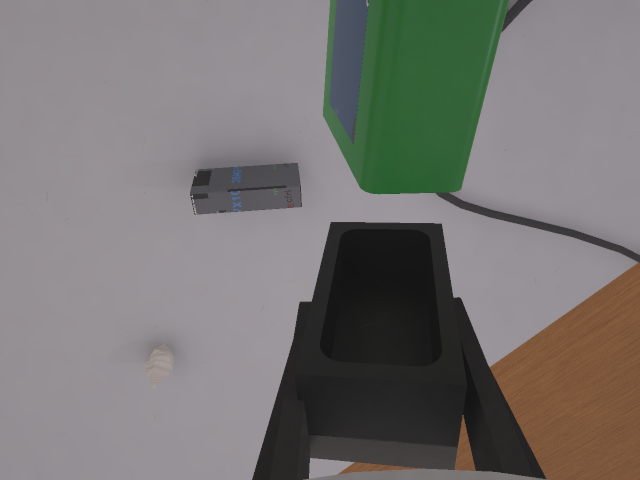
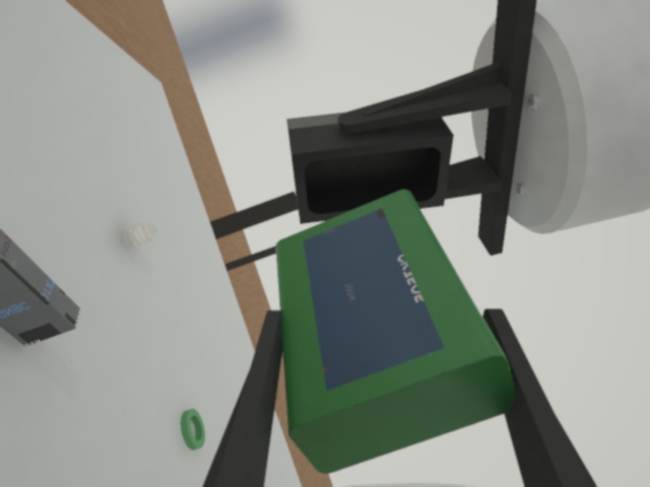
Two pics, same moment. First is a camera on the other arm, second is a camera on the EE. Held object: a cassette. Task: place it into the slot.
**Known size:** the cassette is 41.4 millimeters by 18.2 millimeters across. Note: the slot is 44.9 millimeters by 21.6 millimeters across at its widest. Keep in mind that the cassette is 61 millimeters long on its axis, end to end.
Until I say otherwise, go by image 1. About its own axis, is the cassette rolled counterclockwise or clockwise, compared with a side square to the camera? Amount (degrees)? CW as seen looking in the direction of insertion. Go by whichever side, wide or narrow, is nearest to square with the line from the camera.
19° counterclockwise
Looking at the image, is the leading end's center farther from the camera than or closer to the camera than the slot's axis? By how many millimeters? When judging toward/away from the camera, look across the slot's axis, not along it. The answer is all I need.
12.0 mm farther
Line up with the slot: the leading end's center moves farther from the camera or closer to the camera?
Closer
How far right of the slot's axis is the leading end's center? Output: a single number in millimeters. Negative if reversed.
-0.4
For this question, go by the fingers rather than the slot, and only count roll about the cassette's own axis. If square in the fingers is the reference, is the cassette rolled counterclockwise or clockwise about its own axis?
Counterclockwise
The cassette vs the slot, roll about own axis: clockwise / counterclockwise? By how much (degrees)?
18° counterclockwise
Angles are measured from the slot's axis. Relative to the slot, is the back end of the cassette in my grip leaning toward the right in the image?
Yes
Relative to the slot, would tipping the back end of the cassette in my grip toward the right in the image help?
No
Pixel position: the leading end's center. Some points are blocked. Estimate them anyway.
[381, 145]
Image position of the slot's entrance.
[382, 283]
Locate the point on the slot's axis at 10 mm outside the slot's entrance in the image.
[382, 243]
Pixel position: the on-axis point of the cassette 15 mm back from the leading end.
[392, 69]
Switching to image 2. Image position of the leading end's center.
[350, 239]
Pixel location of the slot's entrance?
[373, 181]
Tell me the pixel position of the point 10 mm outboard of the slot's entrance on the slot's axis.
[379, 199]
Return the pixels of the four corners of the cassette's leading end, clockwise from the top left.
[272, 242], [409, 186], [425, 235], [297, 286]
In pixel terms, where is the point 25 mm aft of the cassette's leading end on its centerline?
[367, 295]
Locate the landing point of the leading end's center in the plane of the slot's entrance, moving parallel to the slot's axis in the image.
[337, 187]
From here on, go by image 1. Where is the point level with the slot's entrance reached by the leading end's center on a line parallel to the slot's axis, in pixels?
[381, 252]
